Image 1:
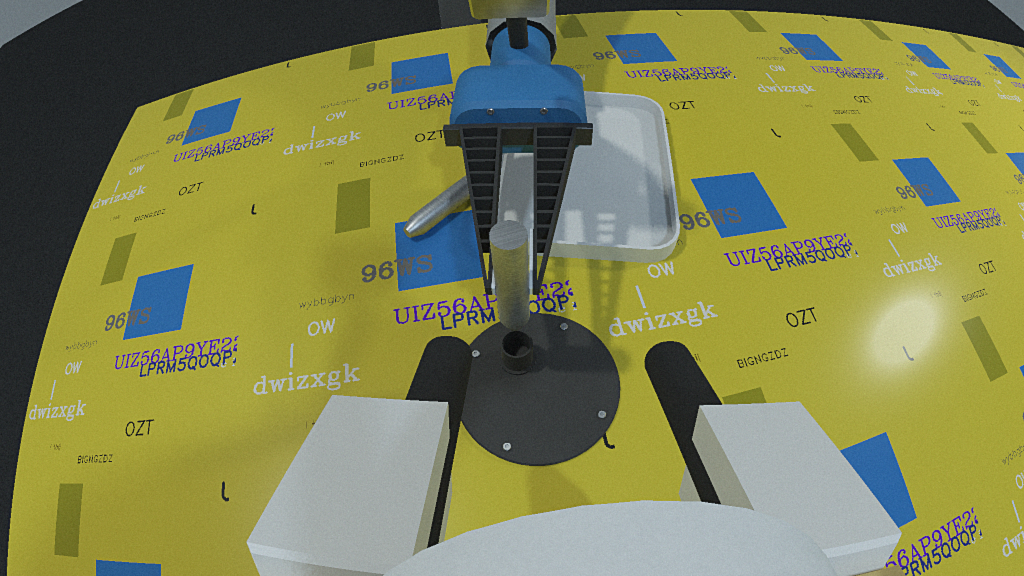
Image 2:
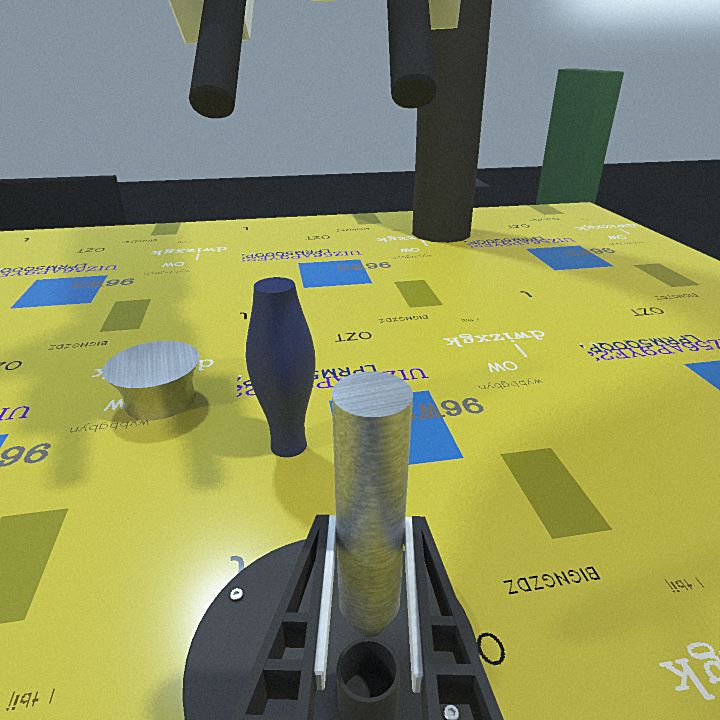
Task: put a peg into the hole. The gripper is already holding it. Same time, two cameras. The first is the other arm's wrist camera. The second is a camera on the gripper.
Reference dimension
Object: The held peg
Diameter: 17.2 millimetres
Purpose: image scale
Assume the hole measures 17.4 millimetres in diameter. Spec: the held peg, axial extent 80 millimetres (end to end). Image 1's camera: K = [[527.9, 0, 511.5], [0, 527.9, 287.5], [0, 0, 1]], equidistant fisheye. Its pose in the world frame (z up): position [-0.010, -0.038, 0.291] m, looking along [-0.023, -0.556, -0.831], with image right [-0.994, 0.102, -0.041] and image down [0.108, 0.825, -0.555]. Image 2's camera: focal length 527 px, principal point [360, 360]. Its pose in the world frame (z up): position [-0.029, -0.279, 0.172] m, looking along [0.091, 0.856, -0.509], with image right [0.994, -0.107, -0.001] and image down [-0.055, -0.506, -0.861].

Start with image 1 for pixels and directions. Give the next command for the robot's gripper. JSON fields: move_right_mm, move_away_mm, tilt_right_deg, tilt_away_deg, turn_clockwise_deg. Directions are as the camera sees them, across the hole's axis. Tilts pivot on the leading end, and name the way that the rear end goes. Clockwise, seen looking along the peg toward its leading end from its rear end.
{"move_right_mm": 0.0, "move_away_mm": 0.0, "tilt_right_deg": 0, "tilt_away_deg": 0, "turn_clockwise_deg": 0}
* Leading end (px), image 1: [515, 324]
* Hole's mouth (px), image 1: [516, 343]
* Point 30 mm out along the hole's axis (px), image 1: [514, 318]
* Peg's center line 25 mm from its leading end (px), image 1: [513, 300]
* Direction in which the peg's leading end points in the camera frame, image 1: [0.04, 0.56, 0.83]
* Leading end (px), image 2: [369, 622]
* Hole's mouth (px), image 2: [368, 668]
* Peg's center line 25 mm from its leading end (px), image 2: [369, 565]
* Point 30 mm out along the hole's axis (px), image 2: [369, 608]
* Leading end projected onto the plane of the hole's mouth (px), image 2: [368, 668]
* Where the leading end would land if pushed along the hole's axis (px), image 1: [516, 343]
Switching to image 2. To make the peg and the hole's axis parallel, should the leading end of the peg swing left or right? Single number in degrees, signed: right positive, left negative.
0
